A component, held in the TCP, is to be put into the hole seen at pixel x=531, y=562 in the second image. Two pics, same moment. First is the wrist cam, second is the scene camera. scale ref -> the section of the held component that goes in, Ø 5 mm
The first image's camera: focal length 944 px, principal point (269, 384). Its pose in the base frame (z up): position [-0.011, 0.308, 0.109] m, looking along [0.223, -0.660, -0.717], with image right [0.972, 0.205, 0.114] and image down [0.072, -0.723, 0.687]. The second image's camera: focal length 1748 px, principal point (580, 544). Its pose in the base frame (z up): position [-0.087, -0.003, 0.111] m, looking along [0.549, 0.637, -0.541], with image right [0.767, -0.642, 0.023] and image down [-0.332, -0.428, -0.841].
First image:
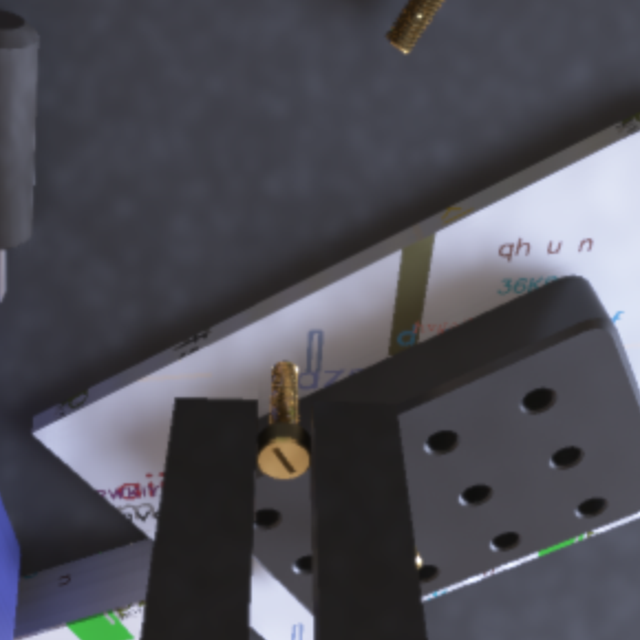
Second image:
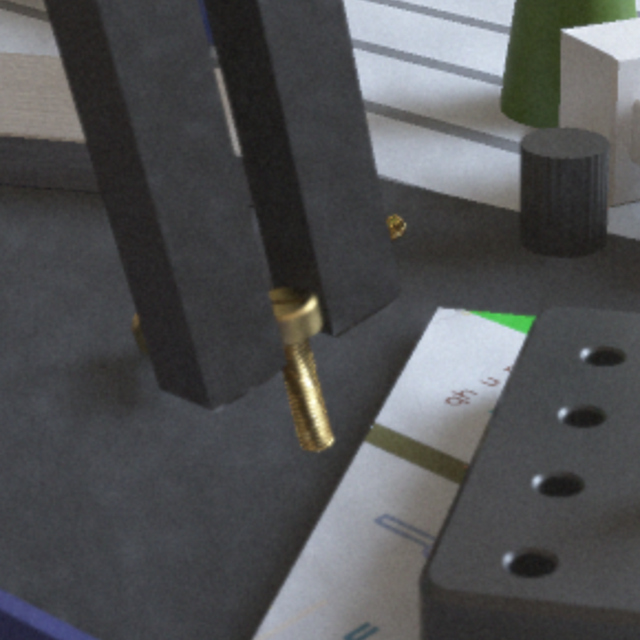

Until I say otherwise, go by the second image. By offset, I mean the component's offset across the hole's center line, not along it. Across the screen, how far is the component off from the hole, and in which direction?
29.8 mm to the left

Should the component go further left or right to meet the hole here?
right

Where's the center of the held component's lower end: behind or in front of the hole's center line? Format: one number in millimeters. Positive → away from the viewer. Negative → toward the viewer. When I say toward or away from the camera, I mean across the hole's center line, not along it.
33.3

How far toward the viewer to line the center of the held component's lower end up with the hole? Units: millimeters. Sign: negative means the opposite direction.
33.3

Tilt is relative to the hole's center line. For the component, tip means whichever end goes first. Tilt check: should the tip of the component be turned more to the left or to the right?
left

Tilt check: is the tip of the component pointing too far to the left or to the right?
right

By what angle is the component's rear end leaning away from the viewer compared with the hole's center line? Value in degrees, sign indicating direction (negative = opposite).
-3

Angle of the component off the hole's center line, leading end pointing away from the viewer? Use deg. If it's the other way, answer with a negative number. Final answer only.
3
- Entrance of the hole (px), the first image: (265, 519)
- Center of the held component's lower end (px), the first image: (284, 370)
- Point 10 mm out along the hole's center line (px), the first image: (270, 557)
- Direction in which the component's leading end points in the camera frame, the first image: [0.02, -0.64, 0.77]
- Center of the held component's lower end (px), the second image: (316, 443)
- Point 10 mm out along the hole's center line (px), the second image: (532, 499)
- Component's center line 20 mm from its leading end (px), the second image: (288, 325)
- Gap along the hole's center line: 0.5 mm
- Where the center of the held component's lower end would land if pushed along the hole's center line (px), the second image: (316, 446)
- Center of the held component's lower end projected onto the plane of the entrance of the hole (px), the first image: (284, 369)

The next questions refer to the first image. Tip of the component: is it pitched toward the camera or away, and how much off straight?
Away, 5°

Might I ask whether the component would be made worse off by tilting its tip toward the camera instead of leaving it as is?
No
